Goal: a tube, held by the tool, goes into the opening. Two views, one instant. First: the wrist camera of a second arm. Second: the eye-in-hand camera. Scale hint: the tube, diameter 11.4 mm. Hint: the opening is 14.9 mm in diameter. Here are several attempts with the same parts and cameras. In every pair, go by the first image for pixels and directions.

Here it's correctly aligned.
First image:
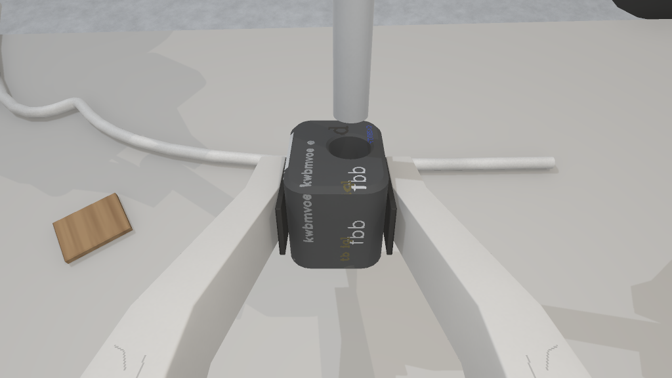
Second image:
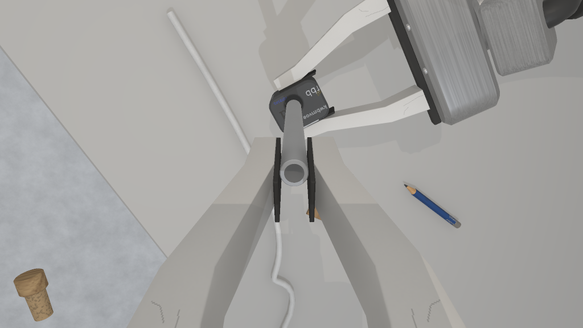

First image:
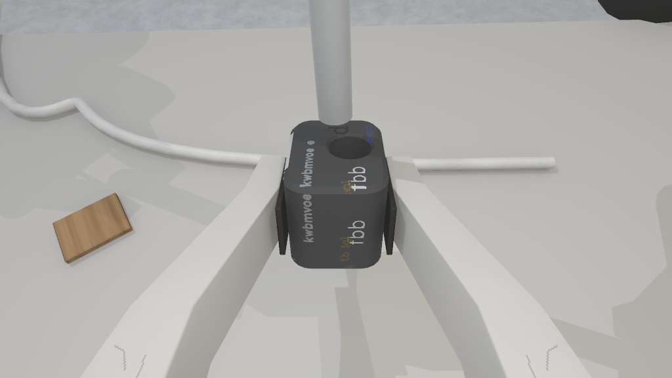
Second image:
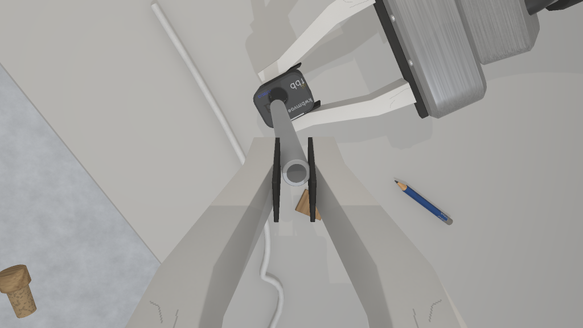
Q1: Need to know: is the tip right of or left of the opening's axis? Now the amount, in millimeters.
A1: Left, 5.0 mm
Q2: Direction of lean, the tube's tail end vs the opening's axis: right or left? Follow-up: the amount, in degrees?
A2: Left, 3 degrees
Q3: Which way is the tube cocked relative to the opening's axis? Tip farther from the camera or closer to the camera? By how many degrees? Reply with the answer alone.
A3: Farther, 5 degrees
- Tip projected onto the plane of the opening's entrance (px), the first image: (335, 141)

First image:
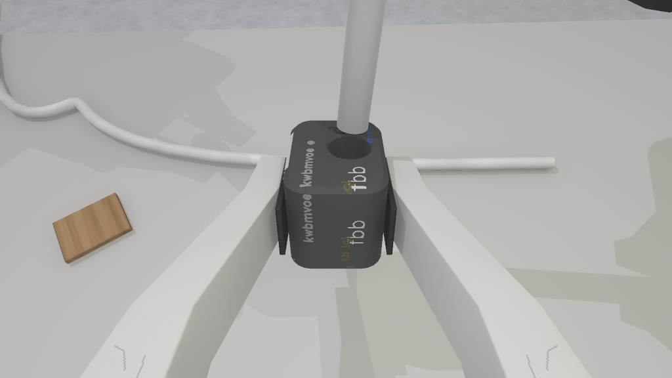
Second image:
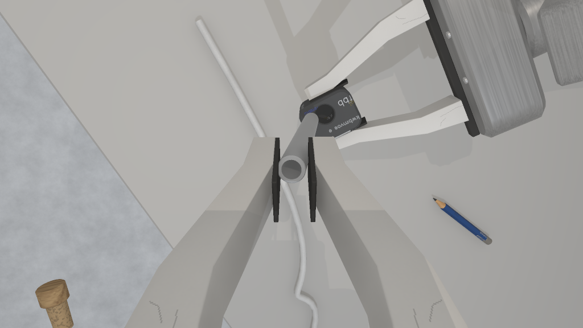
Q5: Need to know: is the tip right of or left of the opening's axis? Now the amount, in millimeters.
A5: Right, 0.7 mm
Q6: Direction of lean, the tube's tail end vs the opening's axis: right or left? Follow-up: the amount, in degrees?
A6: Right, 5 degrees
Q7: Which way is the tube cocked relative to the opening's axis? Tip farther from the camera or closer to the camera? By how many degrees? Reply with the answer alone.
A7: Closer, 2 degrees
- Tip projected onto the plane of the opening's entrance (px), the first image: (352, 128)
